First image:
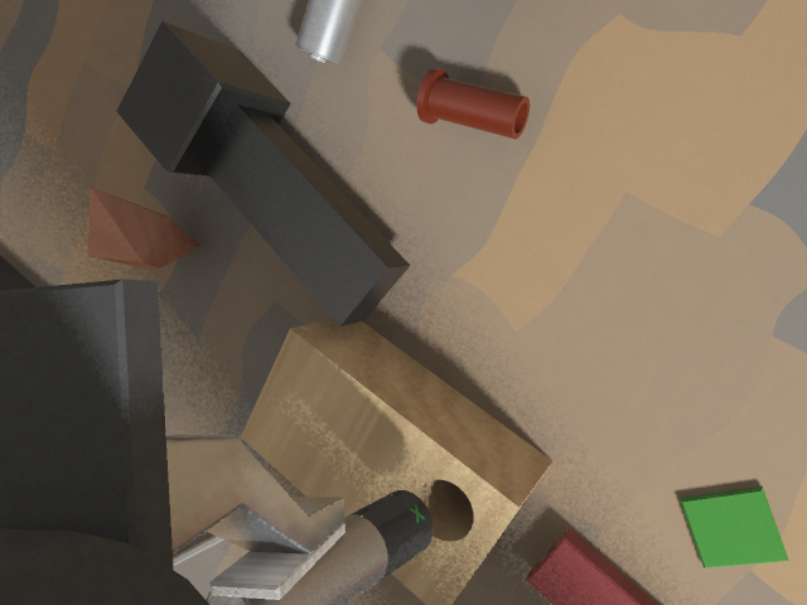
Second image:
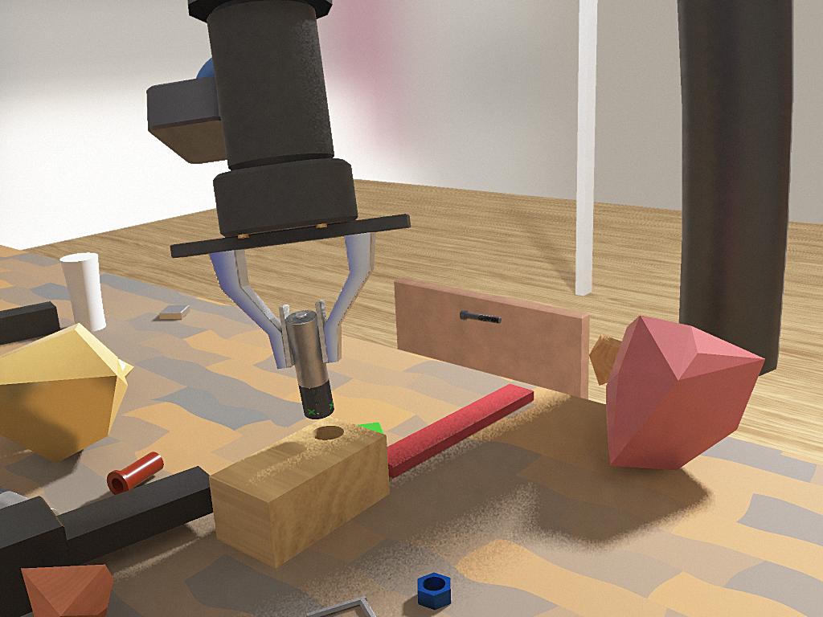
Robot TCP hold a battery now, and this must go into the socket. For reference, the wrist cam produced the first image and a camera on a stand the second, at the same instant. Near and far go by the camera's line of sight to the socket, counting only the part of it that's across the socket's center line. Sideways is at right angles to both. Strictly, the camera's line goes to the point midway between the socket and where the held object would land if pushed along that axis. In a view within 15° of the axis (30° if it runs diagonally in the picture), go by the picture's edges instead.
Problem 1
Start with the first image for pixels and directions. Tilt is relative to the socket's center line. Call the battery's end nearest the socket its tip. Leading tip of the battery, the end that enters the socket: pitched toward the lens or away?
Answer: Toward the lens

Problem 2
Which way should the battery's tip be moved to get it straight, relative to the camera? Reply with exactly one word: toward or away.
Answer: away

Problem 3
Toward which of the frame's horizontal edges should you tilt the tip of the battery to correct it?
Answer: Toward the top edge

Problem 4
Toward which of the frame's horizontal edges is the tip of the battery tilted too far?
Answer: Toward the bottom edge

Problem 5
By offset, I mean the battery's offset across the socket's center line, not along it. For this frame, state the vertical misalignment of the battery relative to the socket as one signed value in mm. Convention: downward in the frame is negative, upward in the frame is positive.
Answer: +4.0 mm

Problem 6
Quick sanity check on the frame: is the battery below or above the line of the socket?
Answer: Above

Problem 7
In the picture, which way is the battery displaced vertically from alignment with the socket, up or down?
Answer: Up

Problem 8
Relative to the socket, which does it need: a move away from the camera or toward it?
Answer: toward
